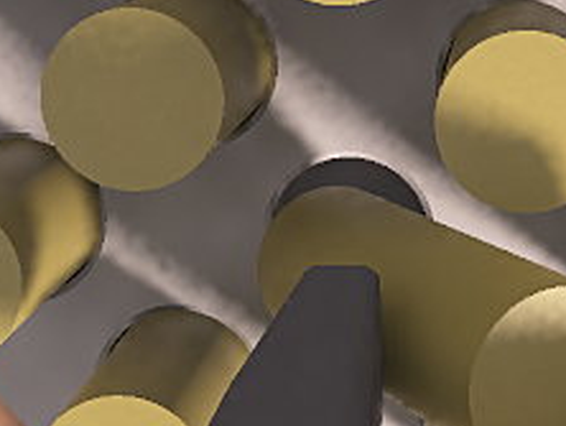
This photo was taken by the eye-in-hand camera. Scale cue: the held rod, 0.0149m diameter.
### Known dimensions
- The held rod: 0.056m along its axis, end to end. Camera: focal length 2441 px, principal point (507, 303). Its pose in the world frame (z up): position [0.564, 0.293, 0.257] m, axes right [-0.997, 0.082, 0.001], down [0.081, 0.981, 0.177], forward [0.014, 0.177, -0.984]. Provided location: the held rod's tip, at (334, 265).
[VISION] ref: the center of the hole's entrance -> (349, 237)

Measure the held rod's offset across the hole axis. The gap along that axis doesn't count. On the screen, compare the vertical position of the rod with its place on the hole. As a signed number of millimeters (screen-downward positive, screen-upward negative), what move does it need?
-1 mm

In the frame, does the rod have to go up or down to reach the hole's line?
It has to go up in the frame.

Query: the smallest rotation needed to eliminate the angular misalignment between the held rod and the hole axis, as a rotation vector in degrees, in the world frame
[2, 21, 0]

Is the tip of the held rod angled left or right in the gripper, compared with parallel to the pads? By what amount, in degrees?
21 degrees left

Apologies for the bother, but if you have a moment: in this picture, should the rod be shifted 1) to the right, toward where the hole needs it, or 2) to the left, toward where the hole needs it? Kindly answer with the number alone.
1

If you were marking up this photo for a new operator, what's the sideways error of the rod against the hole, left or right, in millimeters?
Left, 1 mm

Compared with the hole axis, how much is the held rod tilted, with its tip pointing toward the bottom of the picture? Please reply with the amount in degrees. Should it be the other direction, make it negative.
0

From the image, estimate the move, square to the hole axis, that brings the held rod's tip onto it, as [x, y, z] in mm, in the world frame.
[-0.7, -0.9, 0.0]

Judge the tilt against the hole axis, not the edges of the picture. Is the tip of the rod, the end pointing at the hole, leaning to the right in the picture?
No

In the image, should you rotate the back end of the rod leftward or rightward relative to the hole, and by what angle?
Leftward, 21°

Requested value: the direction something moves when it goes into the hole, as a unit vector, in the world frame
[0.00, 0.00, -1.00]

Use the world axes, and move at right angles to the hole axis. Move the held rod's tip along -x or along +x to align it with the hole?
-x
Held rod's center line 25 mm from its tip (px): (423, 312)
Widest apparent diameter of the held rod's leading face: 160 px
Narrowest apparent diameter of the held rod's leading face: 150 px
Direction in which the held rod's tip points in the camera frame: [-0.36, -0.17, 0.92]

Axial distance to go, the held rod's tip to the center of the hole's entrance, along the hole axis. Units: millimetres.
Unclear from nearly end-on: probably 4 to 28 mm. A side view would settle it.
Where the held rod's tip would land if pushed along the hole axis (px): (342, 247)
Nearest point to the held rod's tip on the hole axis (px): (341, 255)
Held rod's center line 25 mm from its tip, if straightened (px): (313, 314)
